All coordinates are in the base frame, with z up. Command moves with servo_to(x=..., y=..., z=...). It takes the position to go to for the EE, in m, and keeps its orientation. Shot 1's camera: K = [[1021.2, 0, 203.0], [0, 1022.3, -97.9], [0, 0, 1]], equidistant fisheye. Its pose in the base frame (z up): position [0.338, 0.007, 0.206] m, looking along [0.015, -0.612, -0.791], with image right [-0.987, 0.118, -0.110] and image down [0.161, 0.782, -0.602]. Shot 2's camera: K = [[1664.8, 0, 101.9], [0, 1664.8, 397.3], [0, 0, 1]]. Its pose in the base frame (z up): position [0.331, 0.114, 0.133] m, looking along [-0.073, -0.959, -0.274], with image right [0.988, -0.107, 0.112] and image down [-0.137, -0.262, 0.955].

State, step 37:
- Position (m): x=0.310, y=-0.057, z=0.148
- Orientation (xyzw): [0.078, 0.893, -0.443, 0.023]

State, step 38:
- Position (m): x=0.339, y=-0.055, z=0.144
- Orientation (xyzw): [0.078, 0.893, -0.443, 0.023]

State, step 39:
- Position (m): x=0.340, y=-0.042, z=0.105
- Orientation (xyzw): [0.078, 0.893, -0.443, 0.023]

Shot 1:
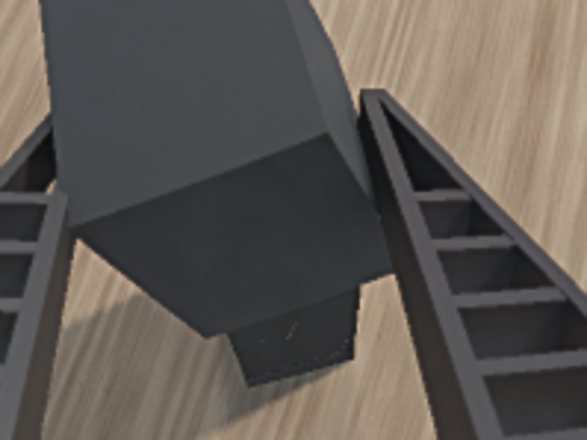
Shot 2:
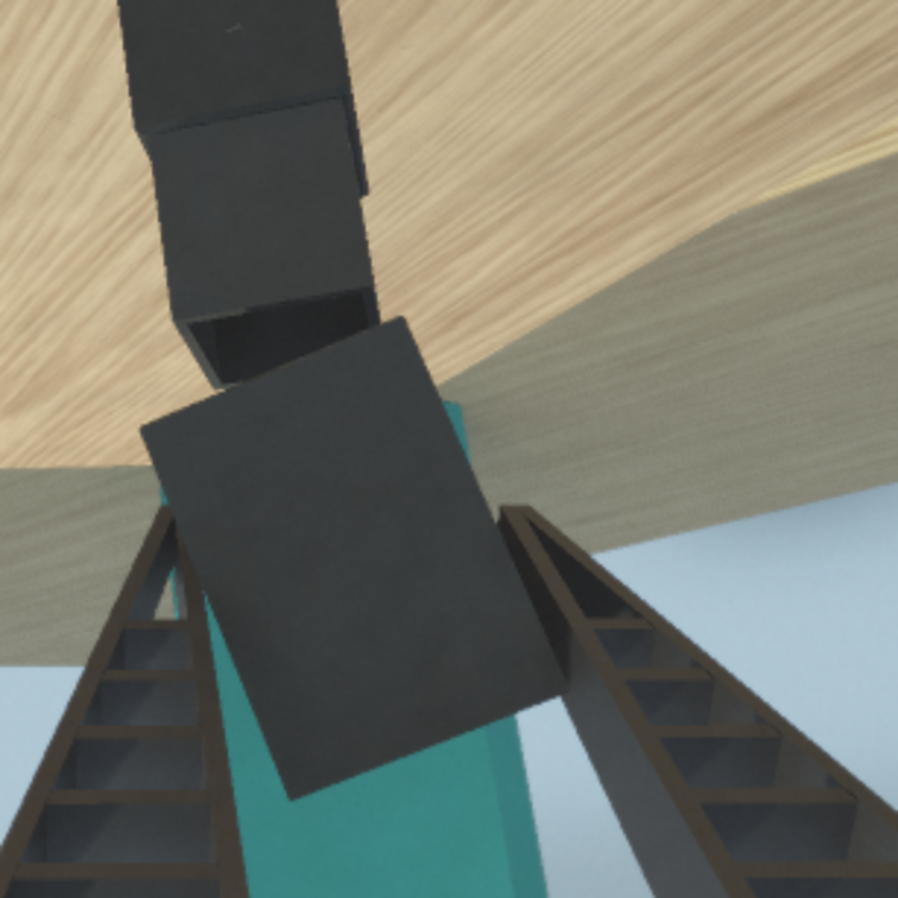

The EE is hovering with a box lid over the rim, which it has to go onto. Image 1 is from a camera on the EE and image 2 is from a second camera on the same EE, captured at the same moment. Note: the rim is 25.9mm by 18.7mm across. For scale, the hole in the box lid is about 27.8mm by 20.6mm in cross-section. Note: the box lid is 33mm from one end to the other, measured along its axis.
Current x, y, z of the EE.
x=0.340, y=-0.042, z=0.105

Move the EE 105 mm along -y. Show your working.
Now at x=0.340, y=-0.042, z=0.105
Move by x=0.000, y=-0.105, z=0.000
x: 0.340 + 0.000 = 0.340
y: -0.042 - 0.105 = -0.147
z: 0.105 + 0.000 = 0.105
Answer: servo_to(x=0.340, y=-0.147, z=0.105)

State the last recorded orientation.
[0.078, 0.893, -0.443, 0.023]

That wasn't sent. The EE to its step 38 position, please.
servo_to(x=0.339, y=-0.055, z=0.144)
